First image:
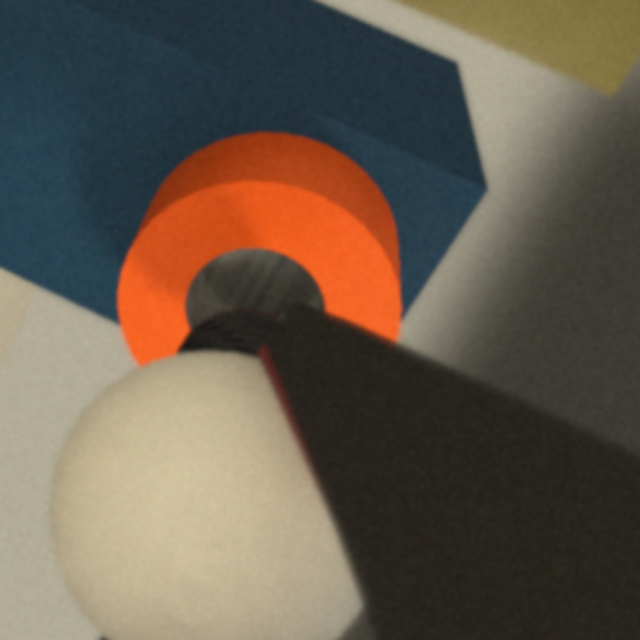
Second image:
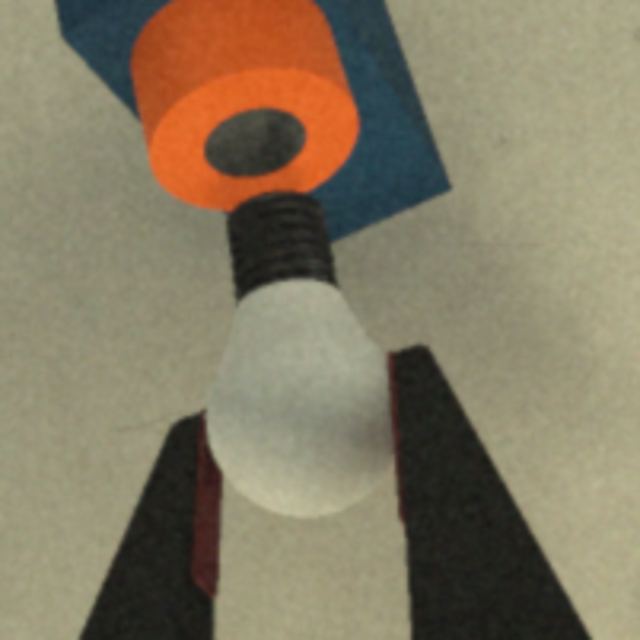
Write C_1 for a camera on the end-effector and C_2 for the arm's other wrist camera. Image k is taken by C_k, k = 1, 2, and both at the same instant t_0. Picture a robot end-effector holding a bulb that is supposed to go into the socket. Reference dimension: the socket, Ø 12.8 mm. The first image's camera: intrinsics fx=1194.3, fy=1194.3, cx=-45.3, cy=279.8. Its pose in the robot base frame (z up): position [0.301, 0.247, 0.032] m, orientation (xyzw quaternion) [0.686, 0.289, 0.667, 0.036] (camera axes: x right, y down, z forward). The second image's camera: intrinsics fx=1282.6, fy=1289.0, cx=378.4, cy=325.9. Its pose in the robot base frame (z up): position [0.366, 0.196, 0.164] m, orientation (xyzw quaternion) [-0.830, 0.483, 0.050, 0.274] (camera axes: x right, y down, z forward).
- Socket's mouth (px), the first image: (254, 311)
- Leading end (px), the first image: (244, 371)
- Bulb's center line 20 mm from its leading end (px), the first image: (220, 477)
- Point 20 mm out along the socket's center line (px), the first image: (232, 420)
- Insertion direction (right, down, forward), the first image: [0.30, -0.41, 0.86]
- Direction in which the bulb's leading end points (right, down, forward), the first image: [0.30, -0.30, 0.90]
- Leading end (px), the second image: (275, 216)
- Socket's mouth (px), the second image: (255, 144)
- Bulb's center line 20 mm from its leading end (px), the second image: (299, 370)
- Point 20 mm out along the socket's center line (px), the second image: (290, 278)
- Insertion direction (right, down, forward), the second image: [-0.25, -0.83, 0.50]
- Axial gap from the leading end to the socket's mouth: 11.4 mm
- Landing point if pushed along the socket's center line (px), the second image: (255, 142)
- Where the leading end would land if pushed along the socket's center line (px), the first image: (256, 313)
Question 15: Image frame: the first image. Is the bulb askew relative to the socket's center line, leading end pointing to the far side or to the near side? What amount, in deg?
7° to the far side
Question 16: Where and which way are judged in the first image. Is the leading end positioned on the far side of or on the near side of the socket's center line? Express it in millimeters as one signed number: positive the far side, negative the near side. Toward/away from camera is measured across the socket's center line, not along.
0.2
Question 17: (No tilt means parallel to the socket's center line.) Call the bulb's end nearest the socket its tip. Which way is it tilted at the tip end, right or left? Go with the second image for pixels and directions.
right
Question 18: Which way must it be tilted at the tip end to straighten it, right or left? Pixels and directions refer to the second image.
left
